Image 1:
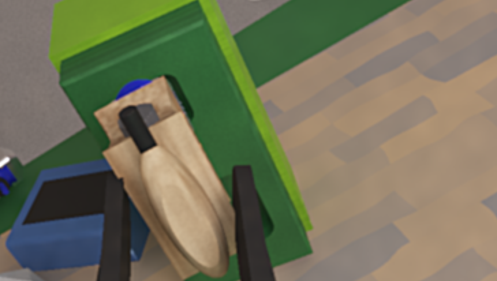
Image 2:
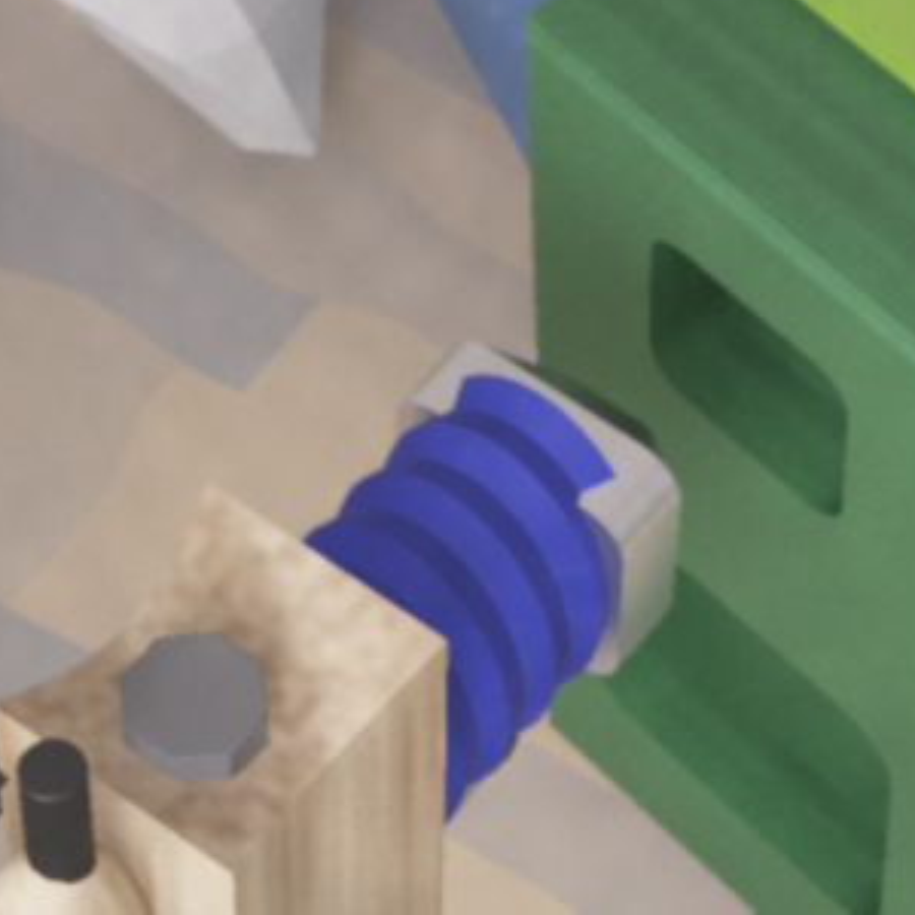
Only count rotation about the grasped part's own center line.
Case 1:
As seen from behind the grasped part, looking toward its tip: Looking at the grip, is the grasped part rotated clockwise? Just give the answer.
no
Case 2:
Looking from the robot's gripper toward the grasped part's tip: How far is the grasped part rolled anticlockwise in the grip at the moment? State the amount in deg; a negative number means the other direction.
23
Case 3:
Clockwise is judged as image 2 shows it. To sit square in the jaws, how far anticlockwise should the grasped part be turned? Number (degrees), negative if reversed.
-23
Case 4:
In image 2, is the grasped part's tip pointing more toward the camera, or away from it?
away
